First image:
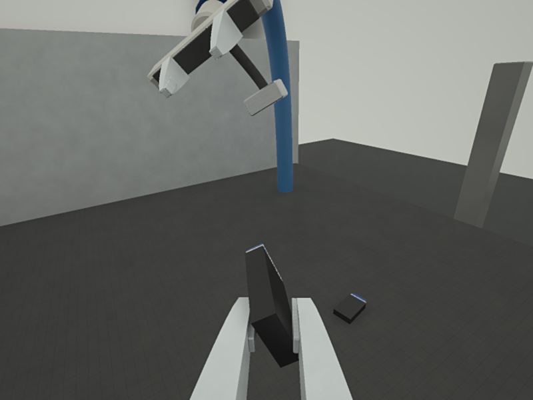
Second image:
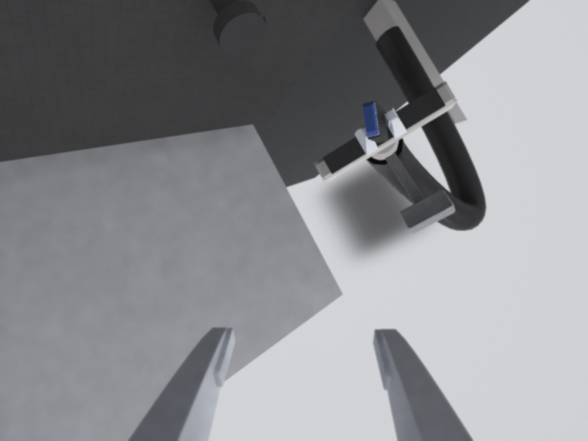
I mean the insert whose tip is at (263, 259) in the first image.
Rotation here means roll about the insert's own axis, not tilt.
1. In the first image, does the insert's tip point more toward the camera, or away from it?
Away
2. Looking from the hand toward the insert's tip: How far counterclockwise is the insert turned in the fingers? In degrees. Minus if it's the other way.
22
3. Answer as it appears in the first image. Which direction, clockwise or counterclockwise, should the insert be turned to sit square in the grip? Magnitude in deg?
Clockwise, 22°
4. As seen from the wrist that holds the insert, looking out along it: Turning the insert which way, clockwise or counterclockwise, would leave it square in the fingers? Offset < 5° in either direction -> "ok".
Clockwise
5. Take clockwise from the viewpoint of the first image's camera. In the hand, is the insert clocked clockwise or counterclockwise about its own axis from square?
Counterclockwise
